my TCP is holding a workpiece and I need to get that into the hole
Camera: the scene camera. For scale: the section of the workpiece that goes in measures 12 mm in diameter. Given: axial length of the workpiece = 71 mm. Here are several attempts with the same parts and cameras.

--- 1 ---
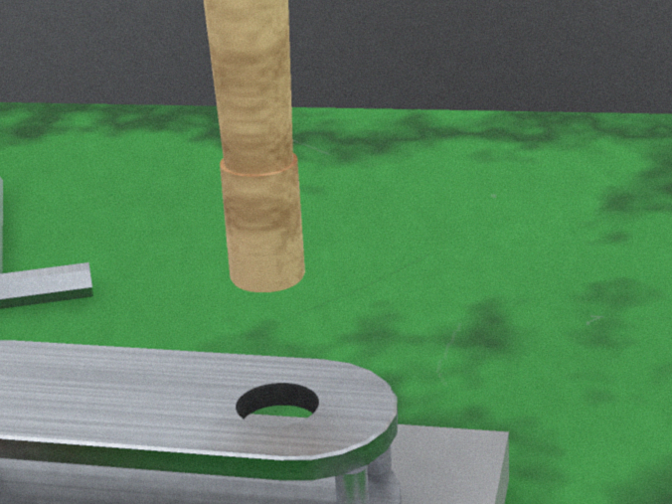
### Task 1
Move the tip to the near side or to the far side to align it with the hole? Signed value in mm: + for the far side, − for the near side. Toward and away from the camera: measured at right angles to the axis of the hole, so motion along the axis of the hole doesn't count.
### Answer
-12.4
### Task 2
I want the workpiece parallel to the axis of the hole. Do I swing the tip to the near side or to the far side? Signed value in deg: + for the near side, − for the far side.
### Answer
0.0
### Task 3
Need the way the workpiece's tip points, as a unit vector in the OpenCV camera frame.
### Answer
[0.06, 0.90, 0.42]

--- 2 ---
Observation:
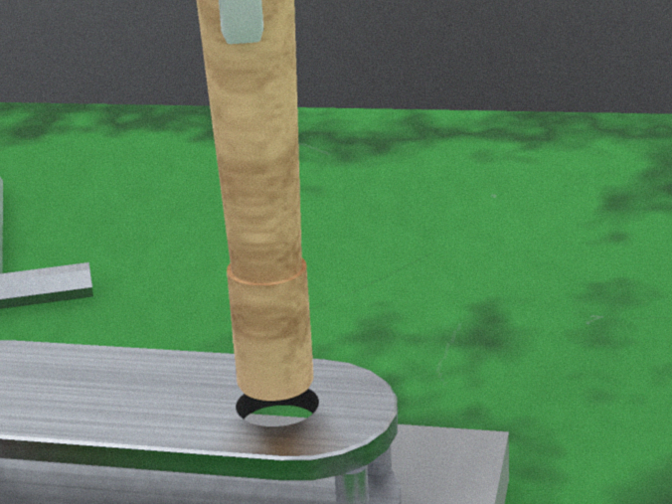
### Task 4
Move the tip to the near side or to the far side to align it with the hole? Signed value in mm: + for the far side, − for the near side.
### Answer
0.0
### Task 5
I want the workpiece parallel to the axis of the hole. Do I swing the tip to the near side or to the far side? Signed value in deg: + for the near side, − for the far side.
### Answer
0.0
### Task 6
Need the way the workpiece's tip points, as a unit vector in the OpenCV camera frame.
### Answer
[0.06, 0.90, 0.42]

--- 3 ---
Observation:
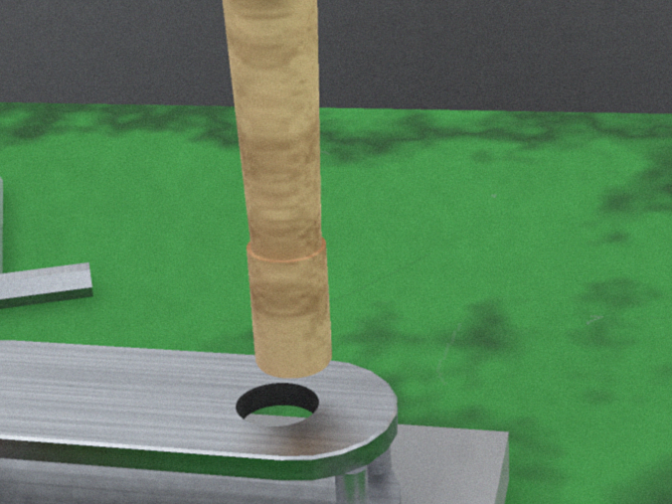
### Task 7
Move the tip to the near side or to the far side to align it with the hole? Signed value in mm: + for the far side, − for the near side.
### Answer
-1.9
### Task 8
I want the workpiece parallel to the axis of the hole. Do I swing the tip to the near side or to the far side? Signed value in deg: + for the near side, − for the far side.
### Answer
-0.3
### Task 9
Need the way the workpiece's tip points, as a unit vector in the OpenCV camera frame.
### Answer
[0.05, 0.91, 0.42]

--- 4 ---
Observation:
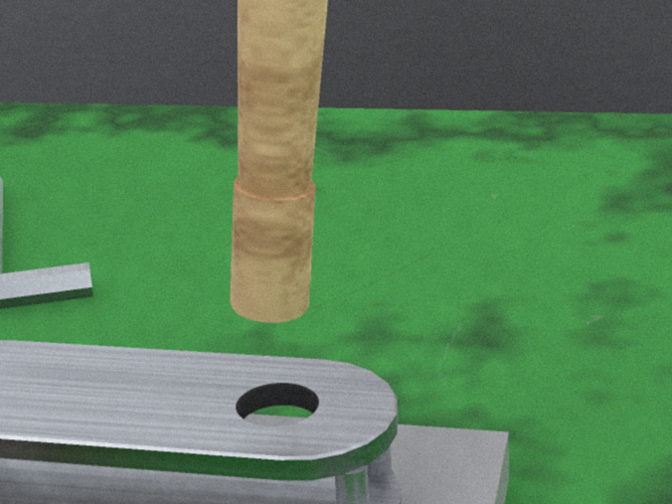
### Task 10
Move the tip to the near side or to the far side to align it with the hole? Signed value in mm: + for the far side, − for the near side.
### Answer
0.0
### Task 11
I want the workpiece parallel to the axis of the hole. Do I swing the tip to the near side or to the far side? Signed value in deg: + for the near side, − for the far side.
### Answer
-0.3
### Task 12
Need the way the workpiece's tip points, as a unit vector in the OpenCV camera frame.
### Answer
[-0.05, 0.91, 0.41]

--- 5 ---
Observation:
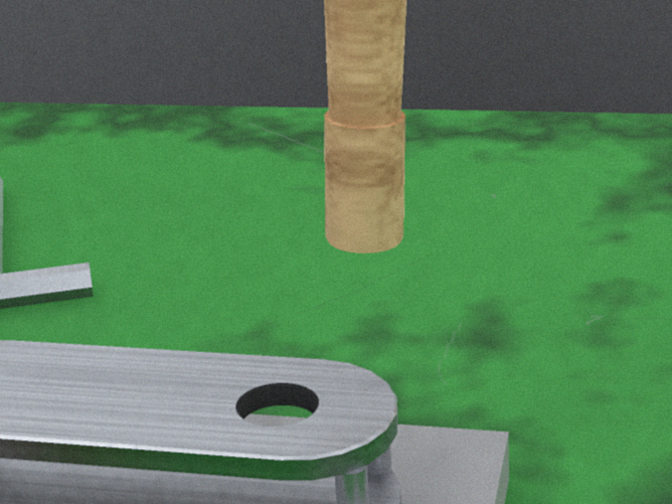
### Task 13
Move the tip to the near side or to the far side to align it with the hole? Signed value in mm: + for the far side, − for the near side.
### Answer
-6.3
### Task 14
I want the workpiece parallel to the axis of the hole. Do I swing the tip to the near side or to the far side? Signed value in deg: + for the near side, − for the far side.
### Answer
-1.8
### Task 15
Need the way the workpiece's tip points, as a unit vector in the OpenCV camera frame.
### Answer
[0.01, 0.92, 0.39]

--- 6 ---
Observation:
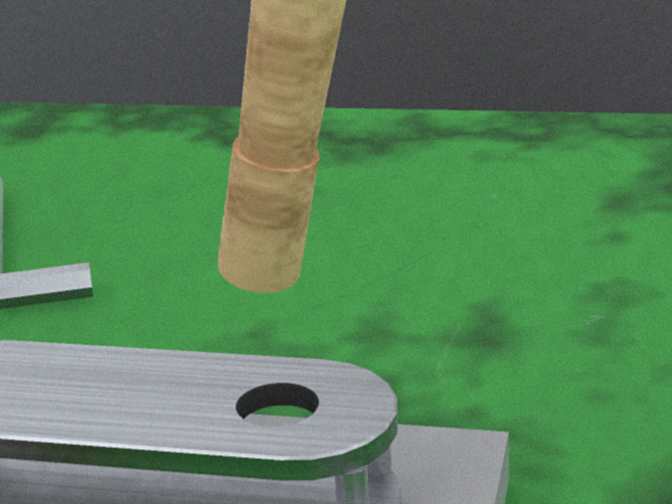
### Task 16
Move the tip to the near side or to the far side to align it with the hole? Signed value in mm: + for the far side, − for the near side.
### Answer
8.2
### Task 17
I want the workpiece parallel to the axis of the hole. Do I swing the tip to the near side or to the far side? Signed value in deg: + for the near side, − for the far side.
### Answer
7.0
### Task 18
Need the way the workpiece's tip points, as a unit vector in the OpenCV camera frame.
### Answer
[-0.14, 0.85, 0.51]

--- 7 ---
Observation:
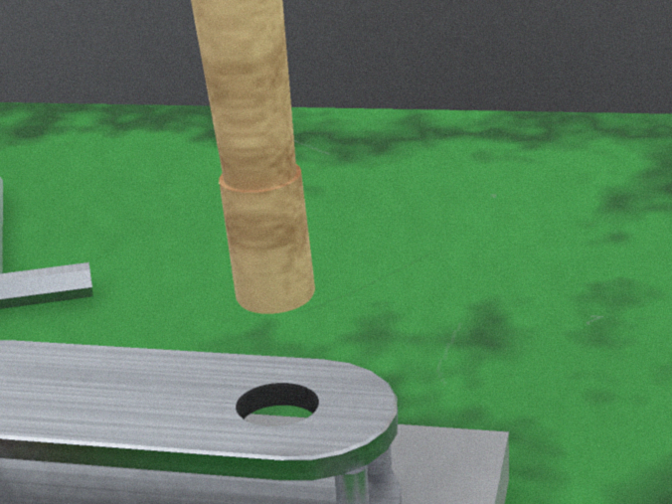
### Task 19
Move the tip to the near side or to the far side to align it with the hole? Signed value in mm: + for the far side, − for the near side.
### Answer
1.0
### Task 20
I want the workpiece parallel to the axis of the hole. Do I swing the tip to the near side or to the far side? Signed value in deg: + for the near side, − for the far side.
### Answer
0.7
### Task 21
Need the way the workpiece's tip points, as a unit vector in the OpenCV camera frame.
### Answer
[0.11, 0.89, 0.43]

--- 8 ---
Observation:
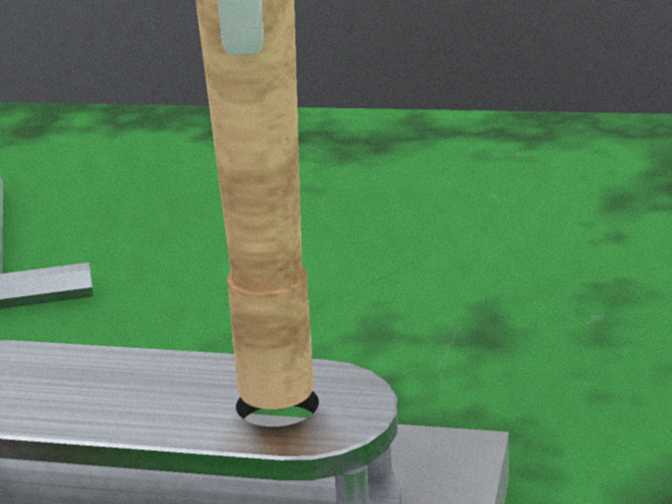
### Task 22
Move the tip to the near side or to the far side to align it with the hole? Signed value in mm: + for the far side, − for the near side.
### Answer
0.0
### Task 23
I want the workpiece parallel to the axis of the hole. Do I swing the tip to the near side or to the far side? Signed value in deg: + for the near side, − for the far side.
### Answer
0.0
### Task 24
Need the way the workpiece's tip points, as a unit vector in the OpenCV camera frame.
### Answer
[0.06, 0.90, 0.42]
